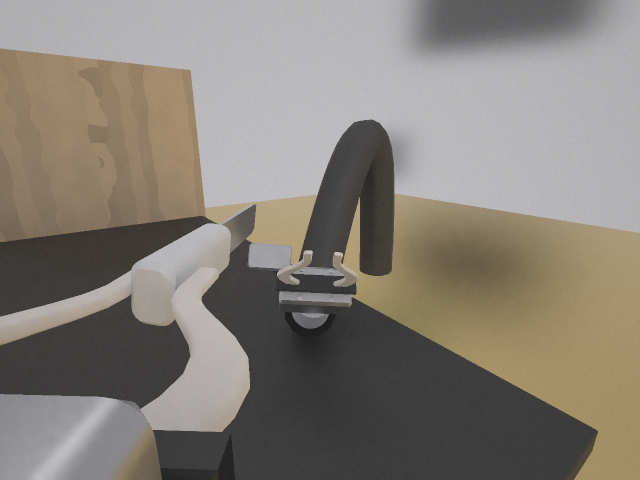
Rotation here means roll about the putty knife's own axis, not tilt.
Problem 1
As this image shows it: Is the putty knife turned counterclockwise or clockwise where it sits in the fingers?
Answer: clockwise
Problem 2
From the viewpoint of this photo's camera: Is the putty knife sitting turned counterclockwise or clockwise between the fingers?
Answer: clockwise
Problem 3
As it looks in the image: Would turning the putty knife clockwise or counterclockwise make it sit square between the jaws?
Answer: counterclockwise
